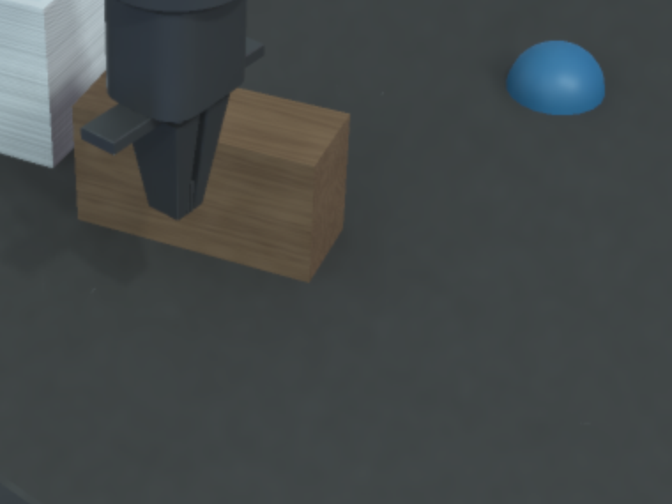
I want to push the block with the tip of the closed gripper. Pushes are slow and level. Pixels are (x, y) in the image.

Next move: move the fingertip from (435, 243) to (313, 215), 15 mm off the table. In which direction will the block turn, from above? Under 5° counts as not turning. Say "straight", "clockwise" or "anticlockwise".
straight
